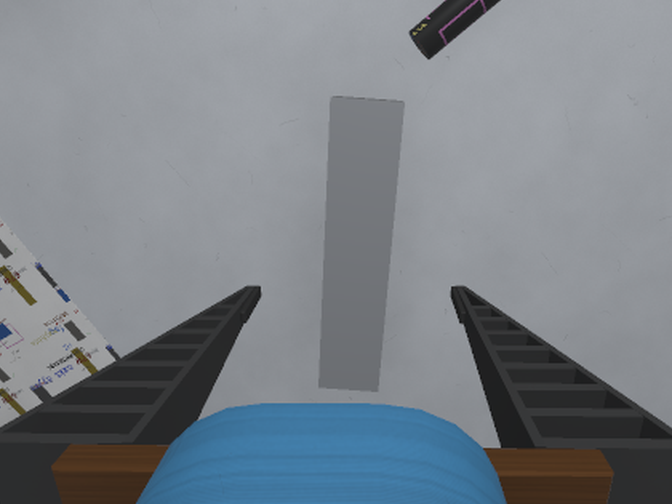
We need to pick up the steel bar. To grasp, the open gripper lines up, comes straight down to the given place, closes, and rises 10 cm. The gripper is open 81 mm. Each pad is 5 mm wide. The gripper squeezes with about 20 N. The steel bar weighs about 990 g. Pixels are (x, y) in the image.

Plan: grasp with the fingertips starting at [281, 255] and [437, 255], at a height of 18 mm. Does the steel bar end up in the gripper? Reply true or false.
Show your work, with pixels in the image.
Way in: clear.
The fingers overlap it by 6 mm from their tips.
Width at the pads: 33 mm
Once gripped, the pads press on it about 5° from head-on.
Weight: about 990 g
Center of mass: [358, 251], 0 mm horizontally from the middle of where it's gripped
The pads can hold that.
Answer: true
